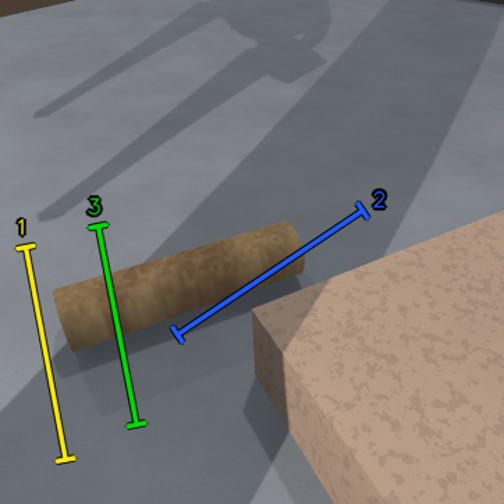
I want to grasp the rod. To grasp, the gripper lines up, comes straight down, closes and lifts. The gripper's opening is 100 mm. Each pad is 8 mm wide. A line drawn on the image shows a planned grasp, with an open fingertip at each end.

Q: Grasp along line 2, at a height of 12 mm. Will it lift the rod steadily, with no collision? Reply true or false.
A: false
